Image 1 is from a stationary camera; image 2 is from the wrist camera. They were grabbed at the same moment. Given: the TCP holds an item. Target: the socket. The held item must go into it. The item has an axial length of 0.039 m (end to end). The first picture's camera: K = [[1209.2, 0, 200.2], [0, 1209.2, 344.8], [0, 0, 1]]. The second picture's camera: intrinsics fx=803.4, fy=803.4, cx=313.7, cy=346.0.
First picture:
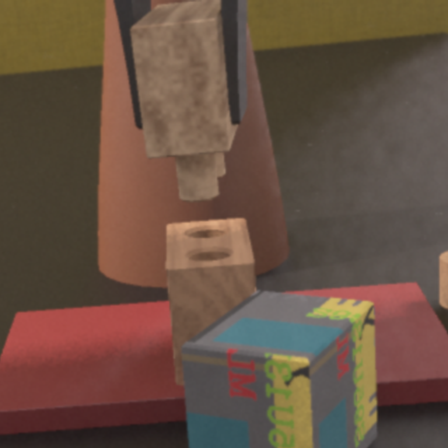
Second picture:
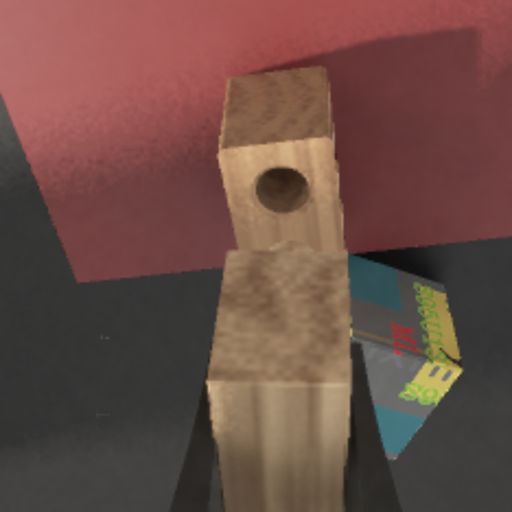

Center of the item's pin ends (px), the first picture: [203, 187]
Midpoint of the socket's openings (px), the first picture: [208, 242]
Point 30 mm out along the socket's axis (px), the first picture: [198, 113]
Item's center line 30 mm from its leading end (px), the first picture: [188, 52]
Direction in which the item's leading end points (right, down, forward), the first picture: [0.11, 0.93, 0.36]
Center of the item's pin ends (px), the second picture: [292, 303]
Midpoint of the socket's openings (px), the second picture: [289, 237]
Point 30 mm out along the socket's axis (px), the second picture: [290, 350]
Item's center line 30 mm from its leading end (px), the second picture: [285, 437]
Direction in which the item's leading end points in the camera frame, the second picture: [0.01, -0.69, 0.73]
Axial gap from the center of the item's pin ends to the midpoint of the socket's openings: 14.1 mm
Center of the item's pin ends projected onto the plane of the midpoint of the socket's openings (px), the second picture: [292, 254]
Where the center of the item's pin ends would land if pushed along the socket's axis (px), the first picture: [207, 247]
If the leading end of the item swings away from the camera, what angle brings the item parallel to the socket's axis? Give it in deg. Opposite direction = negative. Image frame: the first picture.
0
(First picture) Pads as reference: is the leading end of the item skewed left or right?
Right
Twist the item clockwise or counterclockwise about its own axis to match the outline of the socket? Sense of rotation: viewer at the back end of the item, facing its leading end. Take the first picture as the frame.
Counterclockwise
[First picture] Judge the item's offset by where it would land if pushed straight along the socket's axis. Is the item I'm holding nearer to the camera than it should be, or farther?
It's nearer than it should be.
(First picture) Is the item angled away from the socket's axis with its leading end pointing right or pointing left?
Right
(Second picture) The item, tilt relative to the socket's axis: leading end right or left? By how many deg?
Right, 2°
